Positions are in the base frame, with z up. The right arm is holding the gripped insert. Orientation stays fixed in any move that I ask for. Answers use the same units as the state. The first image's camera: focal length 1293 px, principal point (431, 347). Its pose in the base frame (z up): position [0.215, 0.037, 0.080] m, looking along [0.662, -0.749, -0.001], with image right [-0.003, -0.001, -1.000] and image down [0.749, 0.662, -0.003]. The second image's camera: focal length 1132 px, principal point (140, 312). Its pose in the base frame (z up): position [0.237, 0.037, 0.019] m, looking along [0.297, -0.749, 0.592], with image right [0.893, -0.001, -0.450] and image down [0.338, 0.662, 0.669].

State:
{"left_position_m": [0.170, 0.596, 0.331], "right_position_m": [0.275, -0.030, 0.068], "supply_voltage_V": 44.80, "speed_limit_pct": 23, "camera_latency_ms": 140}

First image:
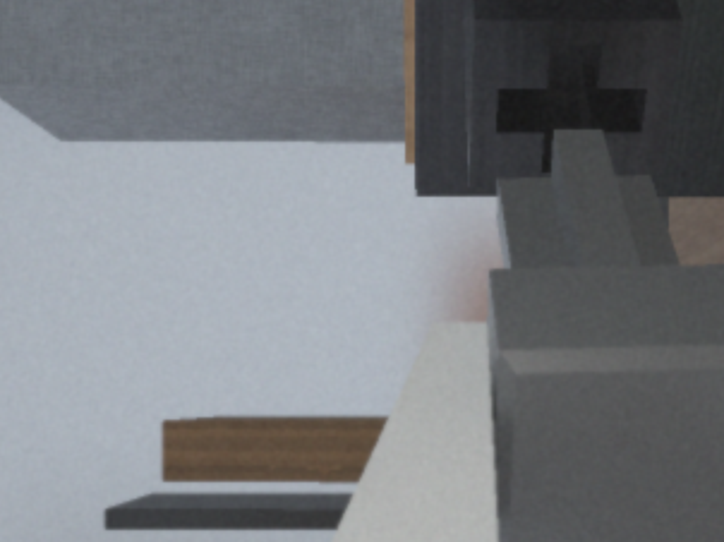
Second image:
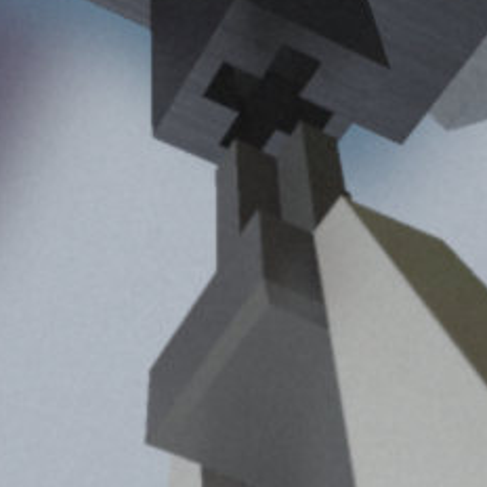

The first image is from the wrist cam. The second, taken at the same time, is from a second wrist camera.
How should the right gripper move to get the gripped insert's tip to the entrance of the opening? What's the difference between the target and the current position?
[-0.001, -0.012, -0.001]
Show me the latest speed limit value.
23%
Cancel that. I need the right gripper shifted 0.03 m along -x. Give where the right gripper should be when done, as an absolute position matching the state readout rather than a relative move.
[0.245, -0.030, 0.068]
